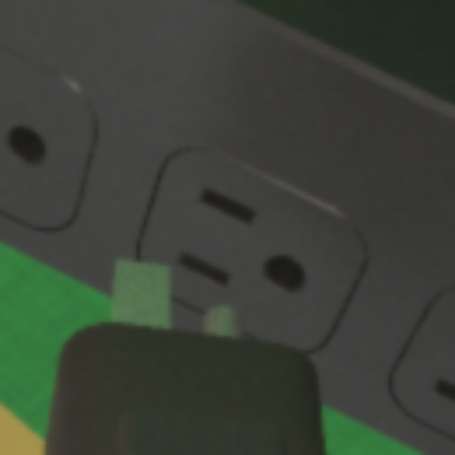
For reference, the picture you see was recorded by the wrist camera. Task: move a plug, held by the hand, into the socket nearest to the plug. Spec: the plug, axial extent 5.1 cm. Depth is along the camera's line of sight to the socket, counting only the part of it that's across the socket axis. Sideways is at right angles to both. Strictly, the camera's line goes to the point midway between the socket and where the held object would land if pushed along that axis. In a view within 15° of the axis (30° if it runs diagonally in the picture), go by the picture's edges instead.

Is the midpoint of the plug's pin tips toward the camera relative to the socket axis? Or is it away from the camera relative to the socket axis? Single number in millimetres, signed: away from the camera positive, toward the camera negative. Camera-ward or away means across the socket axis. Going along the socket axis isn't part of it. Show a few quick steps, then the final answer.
Tip at (175, 311), socket at (247, 255)
Gap along the axis ≈ 28.9 mm
Pushed straight in, it lands at (260, 179)
Its miss has a component of 71.7 px toward the camera
Scale that way ≈ 5.53 px/mm
Offset = 71.7 / 5.53 = 13.0 mm
Final answer: -13.0

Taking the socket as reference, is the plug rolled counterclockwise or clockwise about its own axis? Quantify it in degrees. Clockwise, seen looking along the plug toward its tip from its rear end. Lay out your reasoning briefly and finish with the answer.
Across its tip, its midline runs from (108, 303) to (242, 320)
Matched to the socket, that would run from (110, 298) to (240, 324)
So it's rolled about 5° counterclockwise
Final answer: counterclockwise, 5 degrees

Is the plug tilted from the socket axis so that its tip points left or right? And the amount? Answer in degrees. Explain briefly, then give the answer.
Tip at (175, 311)
10 mm back along its center line: (176, 368)
If it were straight, that would be at (142, 364)
The difference has a component of 31.0 px right
At about 8.6 px/mm, that's 31.0 / 8.6 = 3.6 mm
Its rear end leans asin(3.6 / 10) = 21° that way, so its tip points left
Final answer: left, 21 degrees

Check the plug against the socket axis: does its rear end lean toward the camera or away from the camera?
toward
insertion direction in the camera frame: [0.39, -0.68, 0.62]
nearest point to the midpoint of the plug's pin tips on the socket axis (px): (166, 388)
